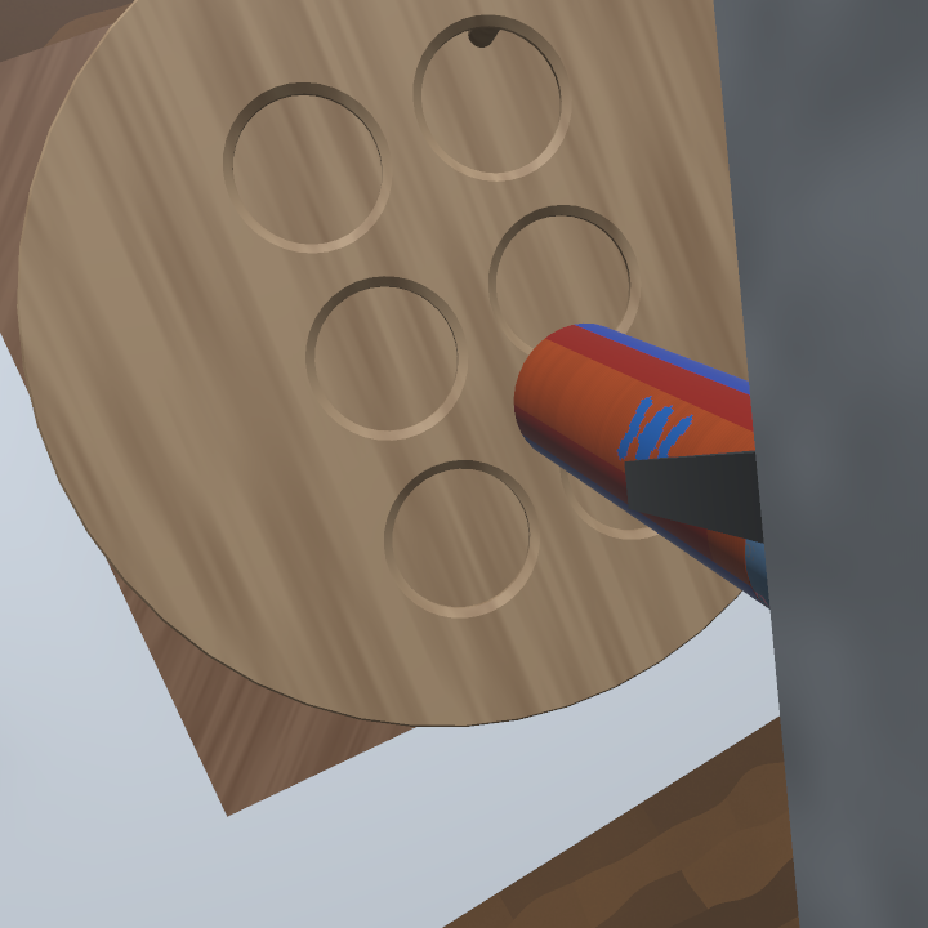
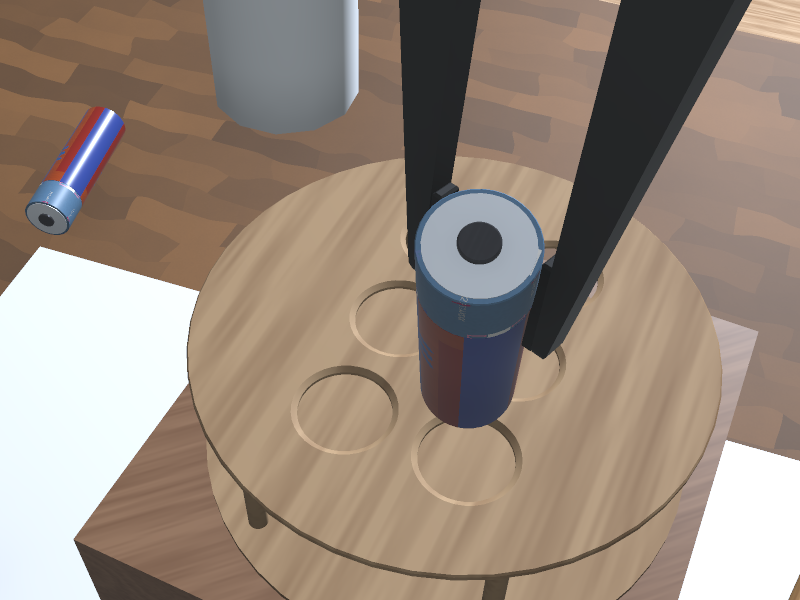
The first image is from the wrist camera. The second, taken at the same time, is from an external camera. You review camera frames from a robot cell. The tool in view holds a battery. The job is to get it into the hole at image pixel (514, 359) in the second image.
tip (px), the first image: (577, 392)
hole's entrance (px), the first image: (565, 285)
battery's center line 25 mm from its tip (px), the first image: (669, 441)
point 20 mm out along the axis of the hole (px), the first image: (609, 269)
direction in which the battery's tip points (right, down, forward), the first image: [-0.37, -0.30, 0.88]
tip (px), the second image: (467, 383)
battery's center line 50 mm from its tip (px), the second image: (475, 294)
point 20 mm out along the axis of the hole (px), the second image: (523, 303)
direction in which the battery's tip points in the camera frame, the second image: [0.03, 0.39, 0.92]
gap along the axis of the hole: 5.5 mm
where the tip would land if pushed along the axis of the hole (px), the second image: (465, 397)
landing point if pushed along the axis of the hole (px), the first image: (566, 392)
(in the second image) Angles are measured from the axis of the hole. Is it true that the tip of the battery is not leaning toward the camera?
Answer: Yes
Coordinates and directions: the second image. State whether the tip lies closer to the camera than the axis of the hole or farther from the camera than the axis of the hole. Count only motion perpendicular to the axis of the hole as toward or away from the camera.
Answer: closer
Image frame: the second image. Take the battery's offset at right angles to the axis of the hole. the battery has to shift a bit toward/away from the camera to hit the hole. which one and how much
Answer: away, 13.1 mm
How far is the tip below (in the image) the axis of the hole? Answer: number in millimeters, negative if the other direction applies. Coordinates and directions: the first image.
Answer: 16.1
